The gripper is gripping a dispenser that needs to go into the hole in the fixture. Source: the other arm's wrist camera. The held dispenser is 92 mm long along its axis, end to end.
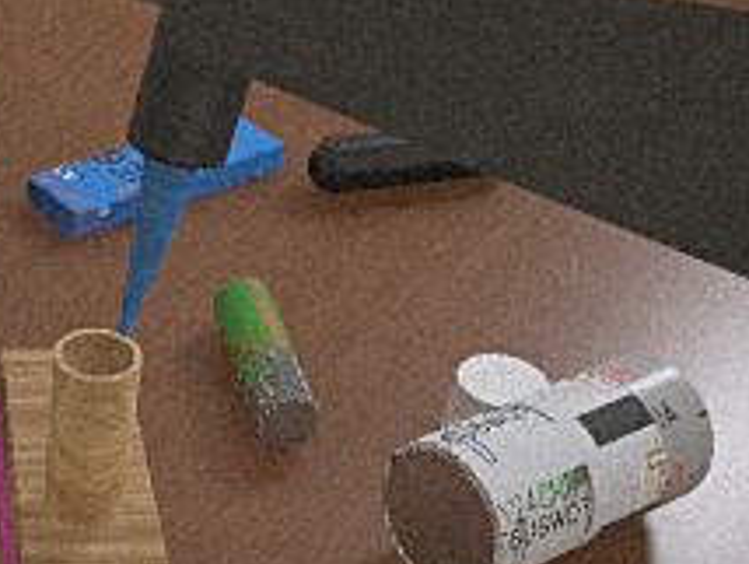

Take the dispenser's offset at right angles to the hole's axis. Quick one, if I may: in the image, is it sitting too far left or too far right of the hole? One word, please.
right

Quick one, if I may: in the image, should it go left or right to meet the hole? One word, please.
left

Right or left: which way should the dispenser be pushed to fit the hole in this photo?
It should be pushed to the left.

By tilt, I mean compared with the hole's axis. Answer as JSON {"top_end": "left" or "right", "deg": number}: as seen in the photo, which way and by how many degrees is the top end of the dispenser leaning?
{"top_end": "right", "deg": 9}

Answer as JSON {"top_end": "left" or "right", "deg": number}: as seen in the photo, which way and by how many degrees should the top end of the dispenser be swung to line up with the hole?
{"top_end": "left", "deg": 9}

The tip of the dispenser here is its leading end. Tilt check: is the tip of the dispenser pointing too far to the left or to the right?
left

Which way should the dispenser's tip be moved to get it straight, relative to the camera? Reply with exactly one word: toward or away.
away
